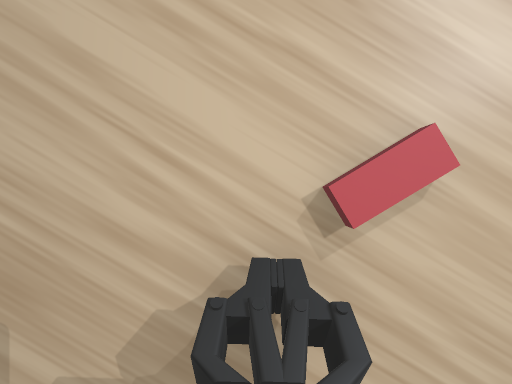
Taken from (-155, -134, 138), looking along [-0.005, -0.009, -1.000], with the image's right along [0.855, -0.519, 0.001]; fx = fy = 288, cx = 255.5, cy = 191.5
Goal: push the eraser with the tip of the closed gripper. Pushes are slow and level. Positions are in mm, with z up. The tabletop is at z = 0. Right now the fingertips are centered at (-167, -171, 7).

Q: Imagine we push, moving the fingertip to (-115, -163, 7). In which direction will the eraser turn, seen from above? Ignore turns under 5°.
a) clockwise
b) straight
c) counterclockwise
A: b

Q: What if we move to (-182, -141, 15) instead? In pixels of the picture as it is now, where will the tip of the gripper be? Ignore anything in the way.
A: (207, 235)

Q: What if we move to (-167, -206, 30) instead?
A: (325, 368)
